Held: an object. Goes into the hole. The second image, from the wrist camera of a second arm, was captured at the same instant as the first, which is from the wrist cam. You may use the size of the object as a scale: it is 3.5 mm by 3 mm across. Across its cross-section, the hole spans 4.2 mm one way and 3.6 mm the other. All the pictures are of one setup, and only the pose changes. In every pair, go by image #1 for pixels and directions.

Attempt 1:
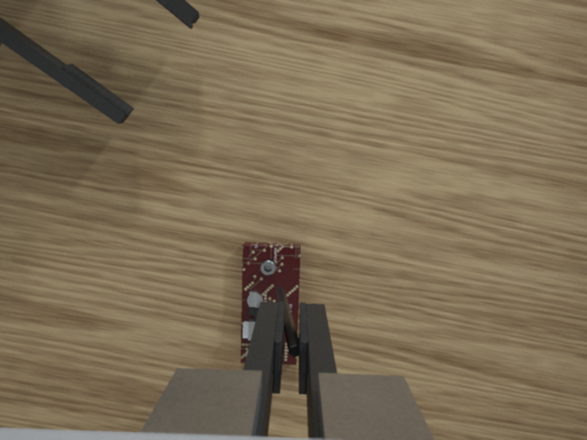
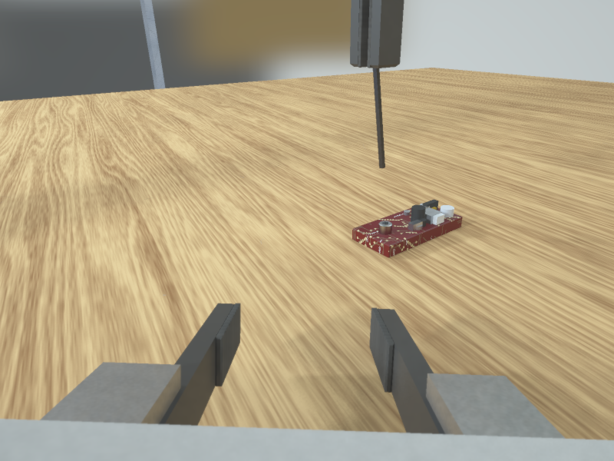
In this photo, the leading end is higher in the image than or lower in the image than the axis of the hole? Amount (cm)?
0.26 cm lower

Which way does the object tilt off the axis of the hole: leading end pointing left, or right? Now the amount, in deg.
5 deg left

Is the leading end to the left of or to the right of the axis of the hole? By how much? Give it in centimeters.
0.68 cm right

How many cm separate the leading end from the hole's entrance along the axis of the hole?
2.86 cm

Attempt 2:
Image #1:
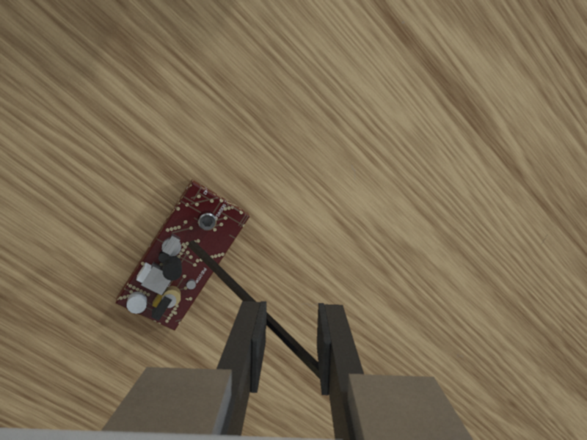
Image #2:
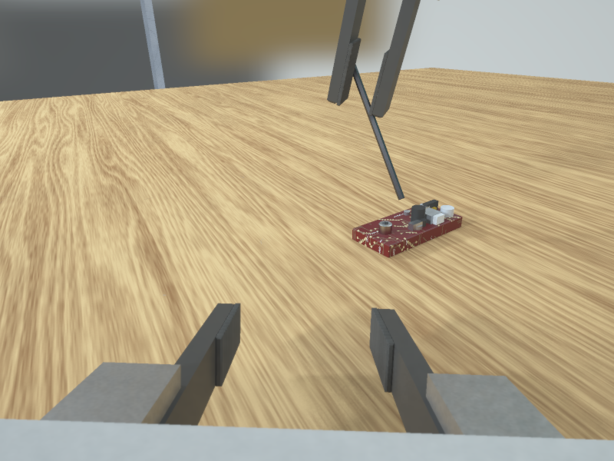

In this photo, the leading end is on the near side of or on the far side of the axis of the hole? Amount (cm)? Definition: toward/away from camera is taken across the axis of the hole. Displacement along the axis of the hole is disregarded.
0.32 cm to the far side

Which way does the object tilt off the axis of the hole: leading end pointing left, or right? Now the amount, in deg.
23 deg left

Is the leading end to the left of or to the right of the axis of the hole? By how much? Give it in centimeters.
0.75 cm left

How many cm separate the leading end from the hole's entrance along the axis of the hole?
1.29 cm

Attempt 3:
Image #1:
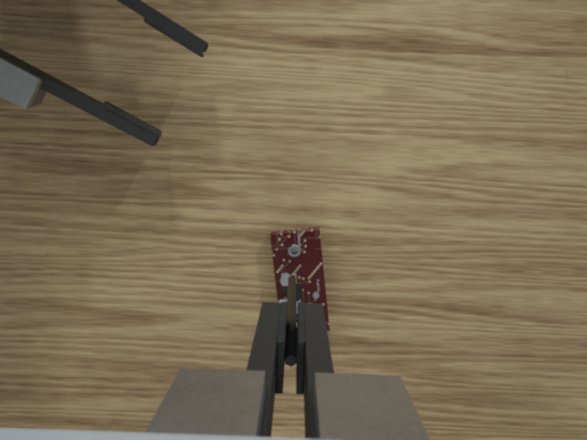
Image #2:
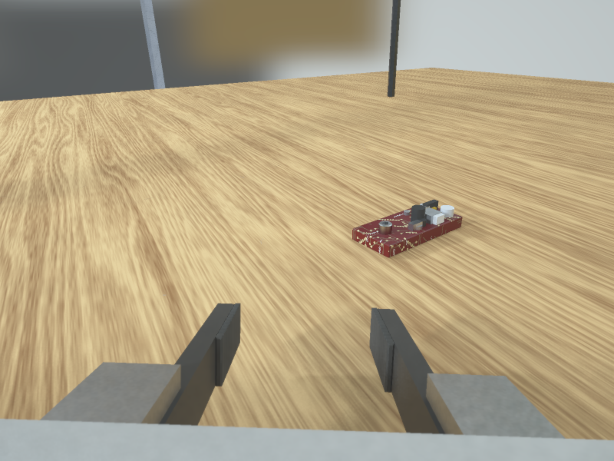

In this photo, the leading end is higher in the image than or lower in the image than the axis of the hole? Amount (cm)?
0.18 cm higher

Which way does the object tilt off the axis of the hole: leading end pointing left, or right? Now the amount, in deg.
0 deg

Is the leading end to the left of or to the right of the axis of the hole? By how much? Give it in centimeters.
0.07 cm left

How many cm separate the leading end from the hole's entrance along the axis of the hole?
6.54 cm

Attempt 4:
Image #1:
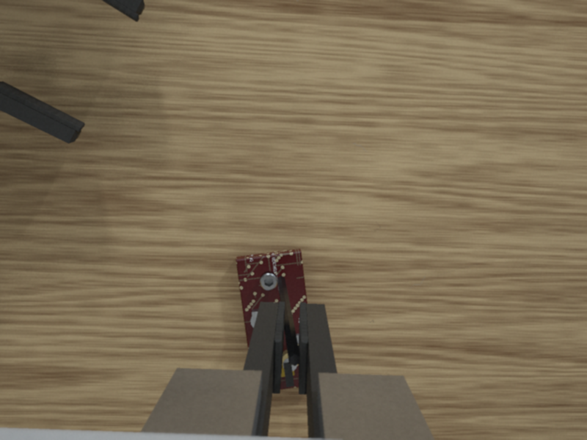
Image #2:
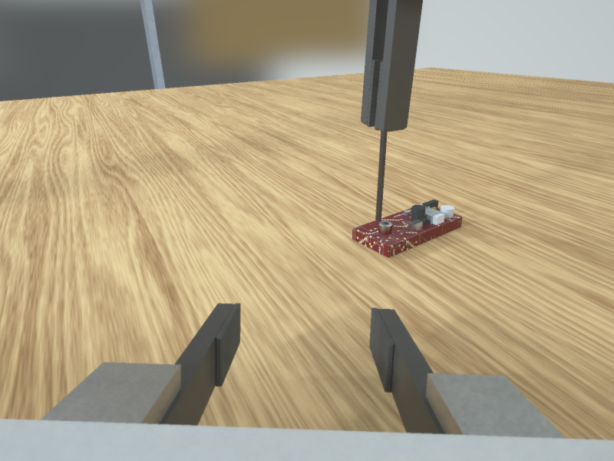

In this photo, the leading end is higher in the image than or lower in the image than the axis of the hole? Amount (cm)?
0.10 cm higher

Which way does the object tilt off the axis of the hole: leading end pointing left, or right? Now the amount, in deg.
1 deg left

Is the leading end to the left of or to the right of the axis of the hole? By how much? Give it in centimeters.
0.50 cm right

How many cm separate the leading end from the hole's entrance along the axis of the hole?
0.02 cm

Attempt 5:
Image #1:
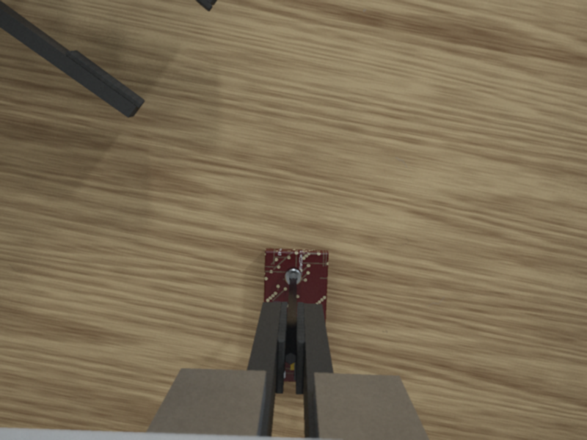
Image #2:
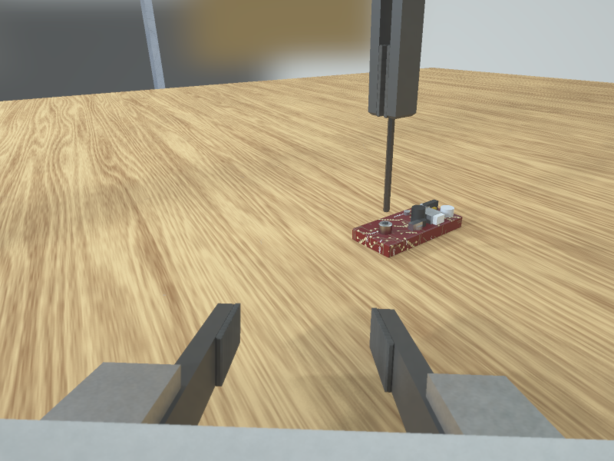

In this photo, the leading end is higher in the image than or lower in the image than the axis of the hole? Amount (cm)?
0.00 cm

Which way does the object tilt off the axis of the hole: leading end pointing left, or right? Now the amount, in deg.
0 deg

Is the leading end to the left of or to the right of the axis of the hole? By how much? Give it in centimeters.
0.00 cm

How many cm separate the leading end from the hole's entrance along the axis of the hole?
0.69 cm
